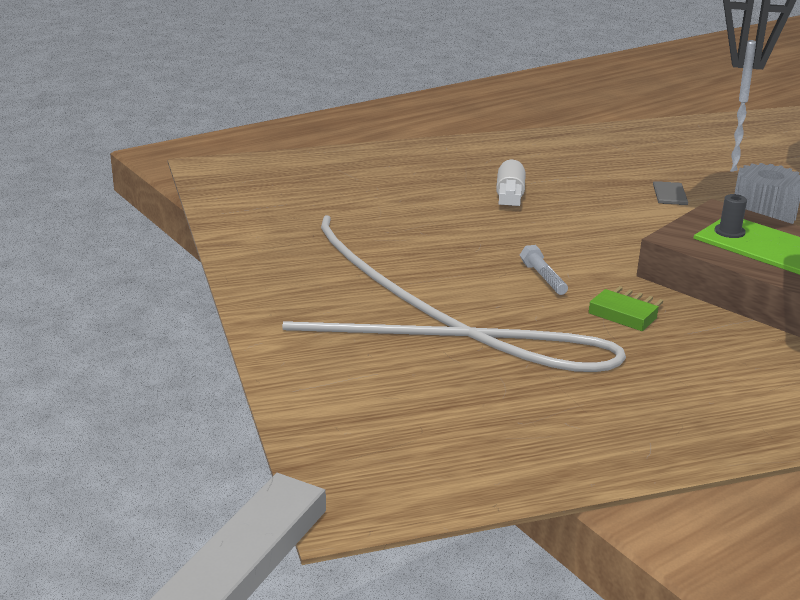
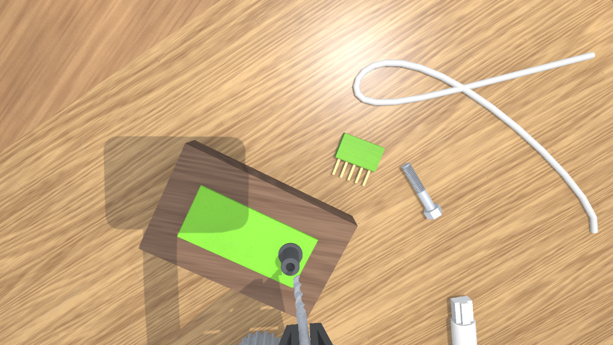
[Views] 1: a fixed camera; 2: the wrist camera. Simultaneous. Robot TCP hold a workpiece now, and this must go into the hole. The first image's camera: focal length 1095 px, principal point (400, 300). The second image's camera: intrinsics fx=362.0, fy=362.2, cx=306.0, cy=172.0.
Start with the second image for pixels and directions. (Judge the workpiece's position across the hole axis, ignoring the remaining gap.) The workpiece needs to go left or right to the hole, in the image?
Left
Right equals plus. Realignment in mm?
-3 mm
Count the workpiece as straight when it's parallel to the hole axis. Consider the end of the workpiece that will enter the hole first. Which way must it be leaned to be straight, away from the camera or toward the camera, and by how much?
Toward the camera, 3.1°
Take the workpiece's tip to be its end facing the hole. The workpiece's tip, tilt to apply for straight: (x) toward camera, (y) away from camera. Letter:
x
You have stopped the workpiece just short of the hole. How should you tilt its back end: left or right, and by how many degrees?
Left, 2.5°
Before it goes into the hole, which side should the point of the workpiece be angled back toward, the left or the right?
It should be angled back toward the right.
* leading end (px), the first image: (733, 170)
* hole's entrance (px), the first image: (736, 198)
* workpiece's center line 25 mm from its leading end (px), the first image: (740, 119)
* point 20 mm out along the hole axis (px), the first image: (743, 157)
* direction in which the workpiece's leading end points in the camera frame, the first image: [0.03, 0.86, 0.51]
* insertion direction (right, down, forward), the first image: [-0.03, 0.88, 0.48]
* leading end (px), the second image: (296, 277)
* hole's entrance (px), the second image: (290, 267)
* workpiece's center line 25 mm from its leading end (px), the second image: (299, 301)
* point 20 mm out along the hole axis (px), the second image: (290, 285)
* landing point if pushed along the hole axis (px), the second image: (296, 266)
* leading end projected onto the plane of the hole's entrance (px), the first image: (728, 197)
